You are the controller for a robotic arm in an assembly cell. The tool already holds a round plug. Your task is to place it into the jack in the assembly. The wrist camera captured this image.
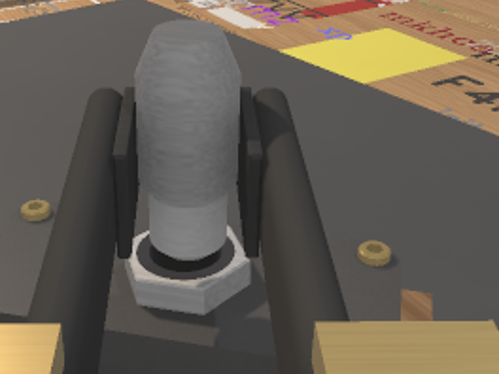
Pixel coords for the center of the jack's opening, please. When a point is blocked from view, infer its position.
[185, 250]
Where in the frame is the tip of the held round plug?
[188, 244]
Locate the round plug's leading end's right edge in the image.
[214, 244]
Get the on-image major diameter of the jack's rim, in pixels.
73
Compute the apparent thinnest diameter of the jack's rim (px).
42
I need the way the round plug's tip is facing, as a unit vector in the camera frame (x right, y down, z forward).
[-0.01, 0.89, 0.45]
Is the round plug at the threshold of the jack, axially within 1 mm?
No
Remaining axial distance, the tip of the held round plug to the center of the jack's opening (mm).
6.8 mm
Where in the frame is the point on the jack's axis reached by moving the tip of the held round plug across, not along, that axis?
[184, 220]
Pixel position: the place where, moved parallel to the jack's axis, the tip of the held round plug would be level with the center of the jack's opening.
[188, 276]
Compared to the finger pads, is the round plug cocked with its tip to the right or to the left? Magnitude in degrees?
0.0°
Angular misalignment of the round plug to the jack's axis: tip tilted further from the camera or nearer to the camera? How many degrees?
1.8° further
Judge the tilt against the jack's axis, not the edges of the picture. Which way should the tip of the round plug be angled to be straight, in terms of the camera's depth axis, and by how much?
Toward the camera, 1.8°
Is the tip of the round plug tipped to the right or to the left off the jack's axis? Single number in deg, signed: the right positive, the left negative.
-1.1
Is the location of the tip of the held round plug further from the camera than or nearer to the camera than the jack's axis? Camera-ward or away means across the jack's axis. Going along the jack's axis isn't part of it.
Nearer
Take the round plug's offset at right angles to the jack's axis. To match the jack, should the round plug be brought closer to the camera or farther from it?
Farther
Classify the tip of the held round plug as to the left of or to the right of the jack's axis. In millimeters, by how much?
0.5 mm right
